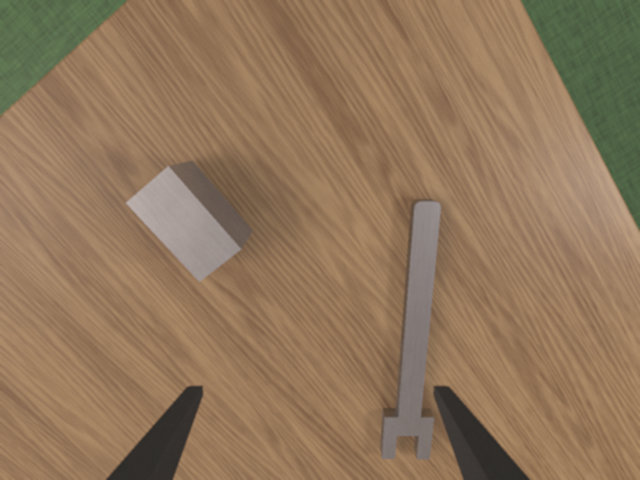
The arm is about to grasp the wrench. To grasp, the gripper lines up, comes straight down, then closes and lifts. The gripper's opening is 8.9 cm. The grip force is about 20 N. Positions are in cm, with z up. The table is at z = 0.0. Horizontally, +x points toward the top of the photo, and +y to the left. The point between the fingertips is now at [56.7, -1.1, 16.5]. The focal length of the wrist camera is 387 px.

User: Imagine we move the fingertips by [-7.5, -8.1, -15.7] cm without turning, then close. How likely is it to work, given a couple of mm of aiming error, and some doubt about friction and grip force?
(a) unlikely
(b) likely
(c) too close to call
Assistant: b
